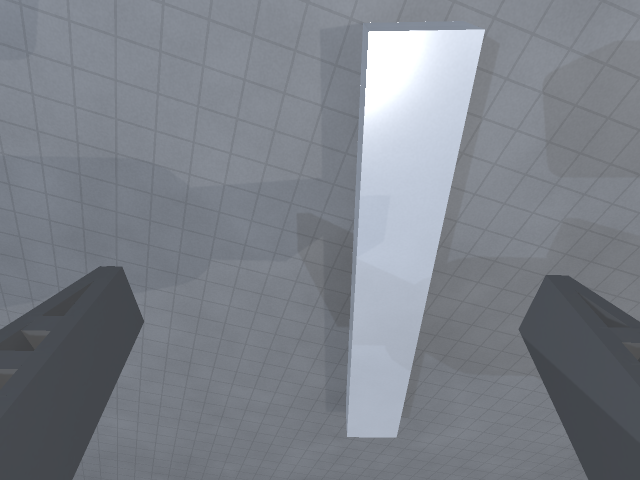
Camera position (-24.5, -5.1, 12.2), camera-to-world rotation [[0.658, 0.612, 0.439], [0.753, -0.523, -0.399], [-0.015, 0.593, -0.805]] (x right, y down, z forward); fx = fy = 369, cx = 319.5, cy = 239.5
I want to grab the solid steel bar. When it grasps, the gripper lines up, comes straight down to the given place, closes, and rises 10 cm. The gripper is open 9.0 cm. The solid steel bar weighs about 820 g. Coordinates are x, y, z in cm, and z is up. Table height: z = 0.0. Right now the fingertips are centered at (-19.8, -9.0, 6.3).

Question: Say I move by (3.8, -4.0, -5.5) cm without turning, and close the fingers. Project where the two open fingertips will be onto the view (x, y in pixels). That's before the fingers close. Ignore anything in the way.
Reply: (214, 296) and (421, 300)

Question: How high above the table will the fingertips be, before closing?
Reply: 0.8 cm

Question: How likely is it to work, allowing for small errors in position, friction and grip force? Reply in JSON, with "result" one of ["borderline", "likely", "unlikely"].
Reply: {"result": "borderline"}

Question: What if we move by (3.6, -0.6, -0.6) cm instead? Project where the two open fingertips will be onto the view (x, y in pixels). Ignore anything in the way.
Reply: (240, 360) and (551, 366)

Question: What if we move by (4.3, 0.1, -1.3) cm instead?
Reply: (276, 340) and (572, 346)

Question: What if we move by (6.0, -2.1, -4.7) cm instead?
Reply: (278, 317) and (491, 321)

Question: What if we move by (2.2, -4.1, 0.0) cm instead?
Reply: (122, 398) and (426, 405)
